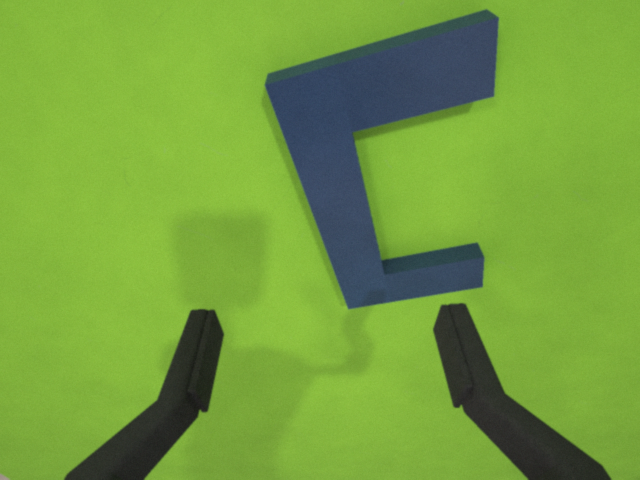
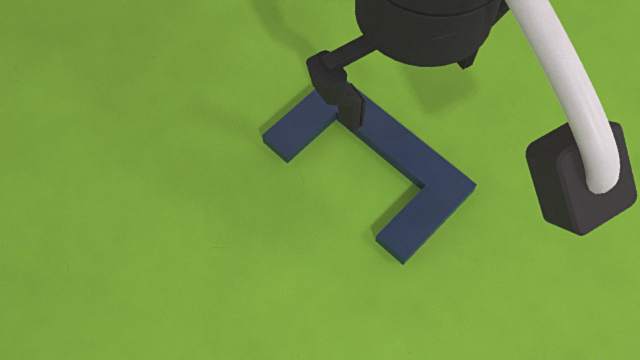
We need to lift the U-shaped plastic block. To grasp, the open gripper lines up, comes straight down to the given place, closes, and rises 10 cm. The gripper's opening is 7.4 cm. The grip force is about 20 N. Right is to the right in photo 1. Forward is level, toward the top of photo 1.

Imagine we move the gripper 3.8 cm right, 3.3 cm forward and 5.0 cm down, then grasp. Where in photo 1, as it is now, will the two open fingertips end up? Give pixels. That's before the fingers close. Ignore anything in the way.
[327, 159] and [523, 153]

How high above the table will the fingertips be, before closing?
0.7 cm

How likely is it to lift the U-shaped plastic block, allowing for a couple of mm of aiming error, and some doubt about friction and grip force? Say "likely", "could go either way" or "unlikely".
unlikely
